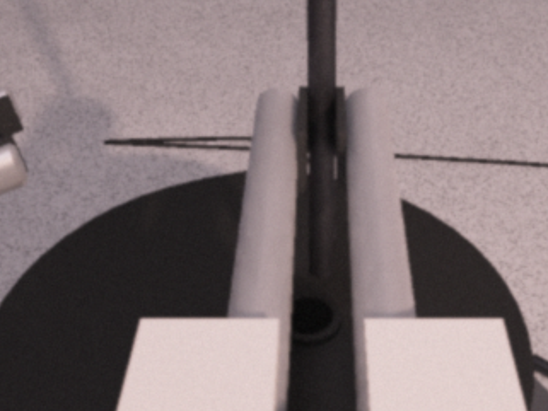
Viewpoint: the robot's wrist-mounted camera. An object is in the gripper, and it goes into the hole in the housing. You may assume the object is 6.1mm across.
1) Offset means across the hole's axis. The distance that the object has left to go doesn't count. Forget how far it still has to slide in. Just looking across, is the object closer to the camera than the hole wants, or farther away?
closer
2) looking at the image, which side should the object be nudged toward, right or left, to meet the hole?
left
